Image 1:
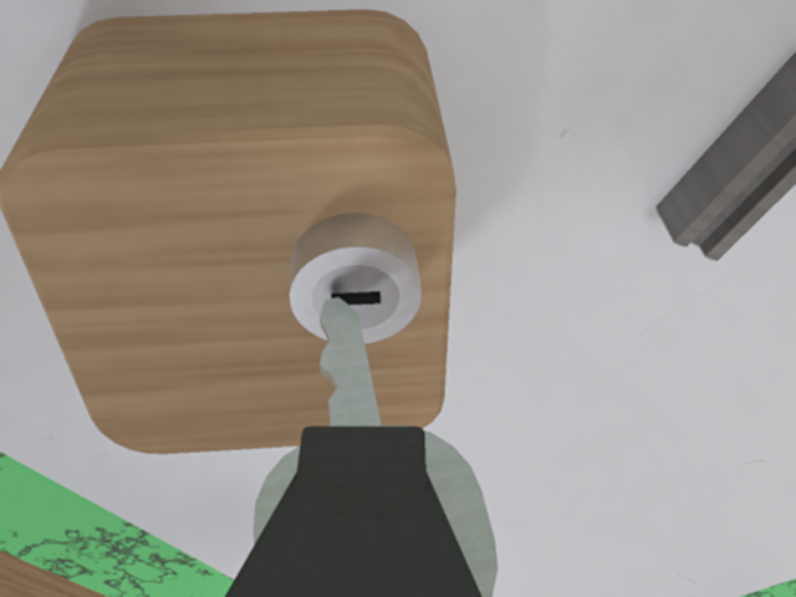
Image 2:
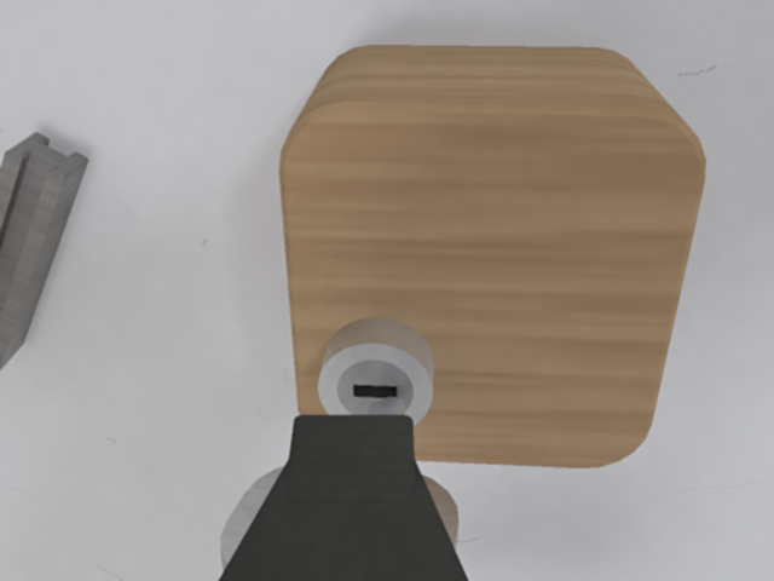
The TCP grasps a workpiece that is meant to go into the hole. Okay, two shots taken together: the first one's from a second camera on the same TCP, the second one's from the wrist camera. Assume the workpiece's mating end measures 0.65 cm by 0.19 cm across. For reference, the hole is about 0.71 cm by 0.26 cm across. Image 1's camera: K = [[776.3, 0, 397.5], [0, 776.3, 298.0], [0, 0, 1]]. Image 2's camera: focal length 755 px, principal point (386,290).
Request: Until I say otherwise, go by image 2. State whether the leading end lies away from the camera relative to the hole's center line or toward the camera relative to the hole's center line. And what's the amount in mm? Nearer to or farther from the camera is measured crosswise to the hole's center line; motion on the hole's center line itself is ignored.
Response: away, 0.5 mm

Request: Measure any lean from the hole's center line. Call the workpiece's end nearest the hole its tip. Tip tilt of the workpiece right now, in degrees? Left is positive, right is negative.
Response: -8°

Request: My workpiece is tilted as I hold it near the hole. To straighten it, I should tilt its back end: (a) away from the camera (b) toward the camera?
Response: a

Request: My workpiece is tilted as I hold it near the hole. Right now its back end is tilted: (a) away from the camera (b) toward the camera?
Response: b
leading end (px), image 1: (332,302)
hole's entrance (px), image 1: (356,298)
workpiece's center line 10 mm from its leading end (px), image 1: (342,362)
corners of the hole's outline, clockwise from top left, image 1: (330,293), (380,290), (381,303), (331,306)
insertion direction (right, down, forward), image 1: [-0.07, -0.67, 0.74]
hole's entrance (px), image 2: (375,391)
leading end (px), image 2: (395,402)
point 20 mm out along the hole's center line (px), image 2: (363,479)
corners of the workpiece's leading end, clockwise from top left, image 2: (389,396), (401,397), (400,408), (389,407)
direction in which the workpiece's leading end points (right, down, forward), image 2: [0.19, -0.31, 0.93]
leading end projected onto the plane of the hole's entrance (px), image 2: (395,396)
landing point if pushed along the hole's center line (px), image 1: (331,295)
